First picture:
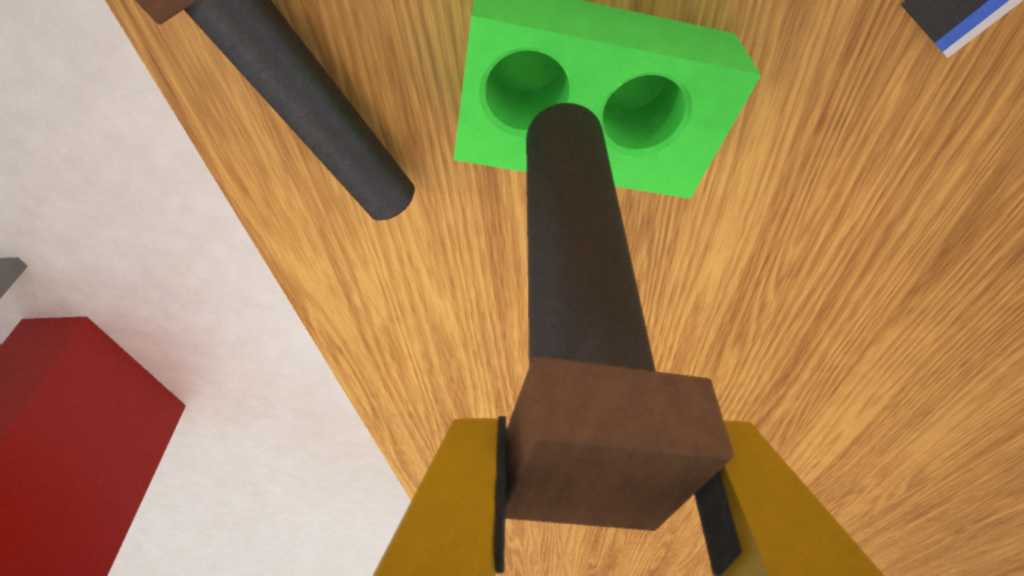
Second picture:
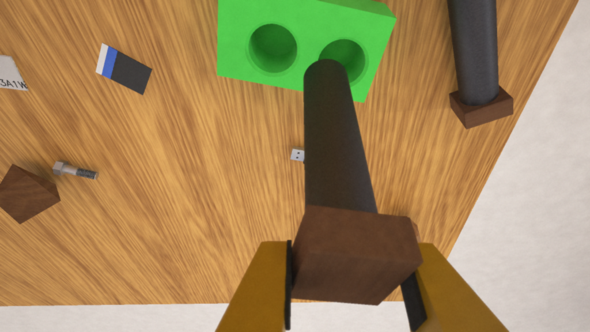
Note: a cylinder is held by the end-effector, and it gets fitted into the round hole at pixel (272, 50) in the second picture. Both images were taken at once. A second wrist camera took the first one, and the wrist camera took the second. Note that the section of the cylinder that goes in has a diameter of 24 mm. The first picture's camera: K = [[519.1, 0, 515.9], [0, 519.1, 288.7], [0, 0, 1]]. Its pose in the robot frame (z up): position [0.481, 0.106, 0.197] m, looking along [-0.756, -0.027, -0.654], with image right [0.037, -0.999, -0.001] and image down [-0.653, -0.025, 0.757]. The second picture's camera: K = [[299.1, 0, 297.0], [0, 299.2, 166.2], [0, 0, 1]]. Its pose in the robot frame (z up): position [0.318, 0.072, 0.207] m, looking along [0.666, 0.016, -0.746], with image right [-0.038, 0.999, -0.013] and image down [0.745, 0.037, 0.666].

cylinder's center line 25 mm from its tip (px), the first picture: [569, 181]

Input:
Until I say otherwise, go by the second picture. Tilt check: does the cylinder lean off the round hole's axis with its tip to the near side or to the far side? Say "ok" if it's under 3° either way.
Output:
near side

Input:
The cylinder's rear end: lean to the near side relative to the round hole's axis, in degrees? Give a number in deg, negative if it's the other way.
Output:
-3.7
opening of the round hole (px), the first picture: [644, 117]
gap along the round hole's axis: 21.9 mm
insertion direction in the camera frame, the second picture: [0.01, -0.67, 0.75]
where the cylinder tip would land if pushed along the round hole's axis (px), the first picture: [560, 100]
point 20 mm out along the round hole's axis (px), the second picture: [269, 64]

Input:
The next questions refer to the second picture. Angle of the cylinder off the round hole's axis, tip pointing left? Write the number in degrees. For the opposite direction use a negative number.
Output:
0.4
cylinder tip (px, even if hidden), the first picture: [564, 136]
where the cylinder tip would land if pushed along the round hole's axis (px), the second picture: [323, 61]
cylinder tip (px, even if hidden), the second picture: [325, 78]
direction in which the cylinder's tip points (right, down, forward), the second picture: [0.01, -0.71, 0.70]

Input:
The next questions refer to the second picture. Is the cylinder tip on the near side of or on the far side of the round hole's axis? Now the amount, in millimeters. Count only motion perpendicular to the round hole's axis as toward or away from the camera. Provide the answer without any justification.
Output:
5.6 mm to the far side
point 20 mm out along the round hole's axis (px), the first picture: [654, 150]

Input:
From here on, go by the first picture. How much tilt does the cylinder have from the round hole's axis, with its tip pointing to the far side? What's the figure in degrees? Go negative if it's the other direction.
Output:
3.6

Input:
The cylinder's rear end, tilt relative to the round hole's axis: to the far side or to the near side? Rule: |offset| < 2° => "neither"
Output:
near side

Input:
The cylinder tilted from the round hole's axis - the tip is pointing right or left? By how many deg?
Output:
0.8° left
